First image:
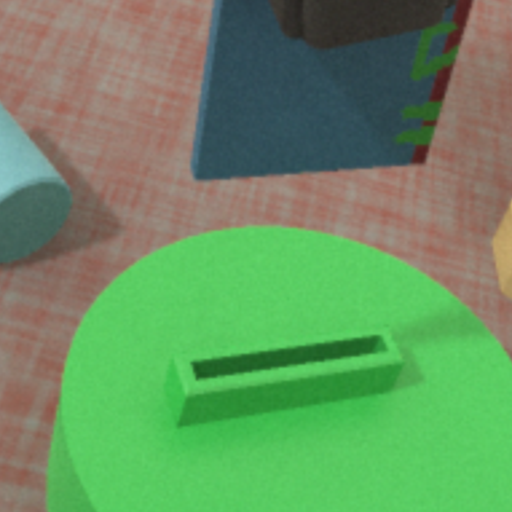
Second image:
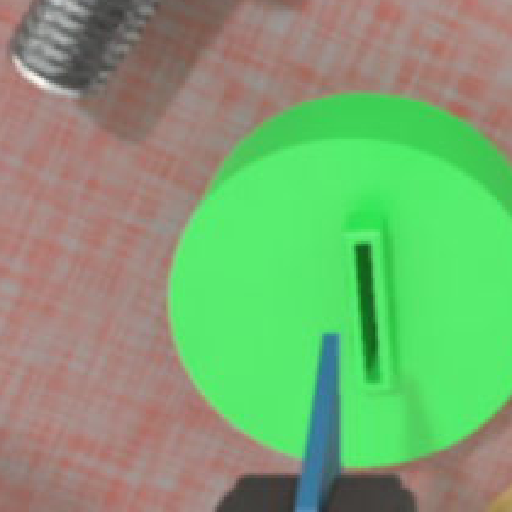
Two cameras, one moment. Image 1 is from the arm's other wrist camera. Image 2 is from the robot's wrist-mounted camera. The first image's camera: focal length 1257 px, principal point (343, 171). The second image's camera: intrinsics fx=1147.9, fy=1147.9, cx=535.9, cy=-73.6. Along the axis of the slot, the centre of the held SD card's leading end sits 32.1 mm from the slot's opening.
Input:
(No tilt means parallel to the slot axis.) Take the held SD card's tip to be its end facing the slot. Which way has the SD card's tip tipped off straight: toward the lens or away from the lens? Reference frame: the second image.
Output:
Away from the lens, by 4°.
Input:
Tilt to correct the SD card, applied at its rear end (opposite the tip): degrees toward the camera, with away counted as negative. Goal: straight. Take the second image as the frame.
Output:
-4°
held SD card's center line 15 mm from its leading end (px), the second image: (322, 500)
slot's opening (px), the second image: (367, 314)
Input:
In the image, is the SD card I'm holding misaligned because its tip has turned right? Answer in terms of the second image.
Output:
No
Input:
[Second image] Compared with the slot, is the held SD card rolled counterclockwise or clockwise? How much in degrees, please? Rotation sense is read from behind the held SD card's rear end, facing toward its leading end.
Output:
clockwise, 3°
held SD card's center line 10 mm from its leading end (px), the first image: (328, 86)
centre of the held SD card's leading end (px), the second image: (332, 418)
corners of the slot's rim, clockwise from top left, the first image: (189, 361), (381, 334), (389, 351), (196, 380)
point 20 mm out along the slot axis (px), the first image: (334, 241)
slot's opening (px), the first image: (292, 356)
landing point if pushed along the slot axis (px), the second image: (363, 279)
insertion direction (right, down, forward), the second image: [-0.03, -0.25, 0.97]
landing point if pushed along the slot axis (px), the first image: (244, 365)
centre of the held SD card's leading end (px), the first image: (310, 167)
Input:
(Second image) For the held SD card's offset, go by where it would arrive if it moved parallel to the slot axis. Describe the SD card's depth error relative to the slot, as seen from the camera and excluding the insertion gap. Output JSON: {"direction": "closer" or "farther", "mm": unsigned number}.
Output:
{"direction": "closer", "mm": 5.8}
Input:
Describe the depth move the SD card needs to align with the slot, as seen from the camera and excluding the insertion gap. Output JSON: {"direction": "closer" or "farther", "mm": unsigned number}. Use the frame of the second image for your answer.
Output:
{"direction": "farther", "mm": 5.8}
